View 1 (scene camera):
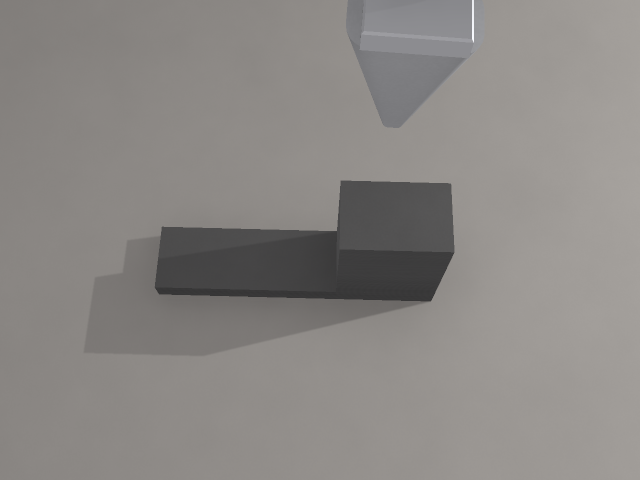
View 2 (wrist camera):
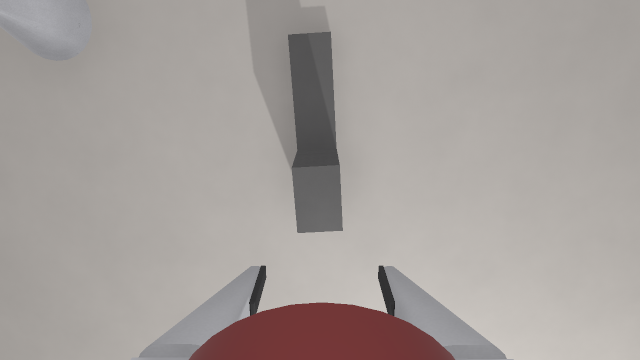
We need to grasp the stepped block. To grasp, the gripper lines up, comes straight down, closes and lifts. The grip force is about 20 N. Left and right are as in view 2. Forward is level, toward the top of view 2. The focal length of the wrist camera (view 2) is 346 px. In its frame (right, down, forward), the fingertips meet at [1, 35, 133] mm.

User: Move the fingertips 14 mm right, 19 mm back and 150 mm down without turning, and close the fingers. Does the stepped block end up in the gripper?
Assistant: No.

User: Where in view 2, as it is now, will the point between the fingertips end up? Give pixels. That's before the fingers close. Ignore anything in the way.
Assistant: [339, 192]
